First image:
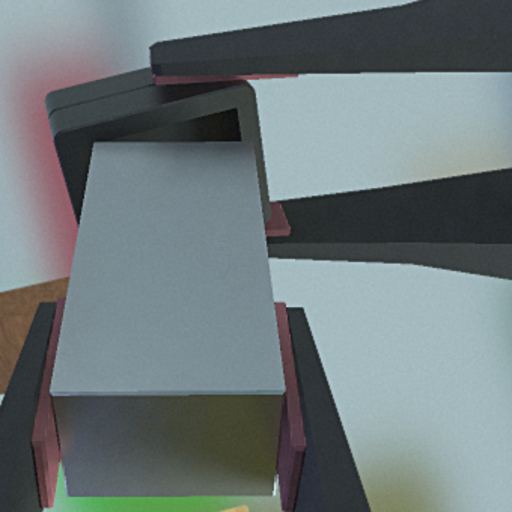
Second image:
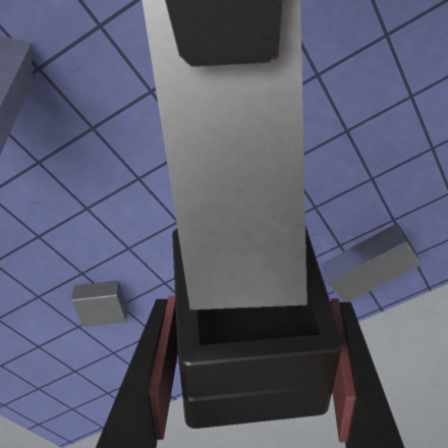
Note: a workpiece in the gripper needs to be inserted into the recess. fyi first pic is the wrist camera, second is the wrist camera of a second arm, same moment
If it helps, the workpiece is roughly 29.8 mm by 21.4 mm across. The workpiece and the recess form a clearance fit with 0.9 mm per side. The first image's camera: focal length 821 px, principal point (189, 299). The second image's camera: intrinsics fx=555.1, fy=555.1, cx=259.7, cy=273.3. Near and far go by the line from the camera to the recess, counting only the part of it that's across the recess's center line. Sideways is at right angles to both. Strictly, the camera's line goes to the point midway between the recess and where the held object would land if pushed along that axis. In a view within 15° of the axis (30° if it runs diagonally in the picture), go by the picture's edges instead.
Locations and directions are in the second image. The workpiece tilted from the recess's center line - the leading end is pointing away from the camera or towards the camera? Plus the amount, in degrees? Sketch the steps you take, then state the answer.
Leading end at (250, 267)
30 mm back along its center line: (239, 122)
If it were straight, that would be at (255, 137)
The difference has a component of 19.4 px away from the camera
At about 2.96 px/mm, that's 19.4 / 2.96 = 6.6 mm
Its rear end leans asin(6.6 / 30) = 13° that way, so its leading end points towards the camera
Final answer: towards, 13 degrees
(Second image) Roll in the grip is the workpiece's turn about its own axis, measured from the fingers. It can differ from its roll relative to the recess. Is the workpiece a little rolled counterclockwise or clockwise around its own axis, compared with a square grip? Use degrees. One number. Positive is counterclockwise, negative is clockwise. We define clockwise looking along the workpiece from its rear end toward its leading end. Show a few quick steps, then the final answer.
Across its leading end, its midline runs from (199, 269) to (302, 264)
Square in the fingers, that would run from (199, 268) to (303, 265)
So it's rolled about 2° counterclockwise
Final answer: 2
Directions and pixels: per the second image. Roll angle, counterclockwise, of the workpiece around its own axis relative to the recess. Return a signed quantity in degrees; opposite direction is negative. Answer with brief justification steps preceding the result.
Across its leading end, its midline runs from (199, 269) to (302, 264)
Matched to the recess, that would run from (199, 273) to (301, 260)
So it's rolled about 9° clockwise
Final answer: -9
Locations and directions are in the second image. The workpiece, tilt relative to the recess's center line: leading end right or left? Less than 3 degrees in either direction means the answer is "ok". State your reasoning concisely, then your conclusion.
Leading end at (250, 267)
30 mm back along its center line: (239, 122)
If it were straight, that would be at (255, 137)
The difference has a component of 17.6 px left
At about 5.79 px/mm, that's 17.6 / 5.79 = 3.0 mm
Its rear end leans asin(3.0 / 30) = 6° that way, so its leading end points right
Final answer: right
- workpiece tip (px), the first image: (174, 190)
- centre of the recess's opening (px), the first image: (169, 181)
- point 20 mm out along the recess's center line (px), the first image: (191, 227)
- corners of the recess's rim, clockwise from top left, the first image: (77, 148), (237, 107), (252, 211), (105, 250)
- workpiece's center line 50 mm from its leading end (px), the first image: (170, 368)
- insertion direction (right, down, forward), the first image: [-0.22, -0.54, 0.82]
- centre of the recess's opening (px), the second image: (250, 281)
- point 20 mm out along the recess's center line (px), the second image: (252, 205)
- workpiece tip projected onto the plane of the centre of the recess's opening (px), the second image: (250, 282)
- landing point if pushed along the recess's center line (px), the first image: (170, 180)
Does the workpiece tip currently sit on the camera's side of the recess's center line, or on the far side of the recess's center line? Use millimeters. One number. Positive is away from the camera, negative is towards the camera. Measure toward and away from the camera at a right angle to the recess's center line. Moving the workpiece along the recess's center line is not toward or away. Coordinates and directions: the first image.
0.0
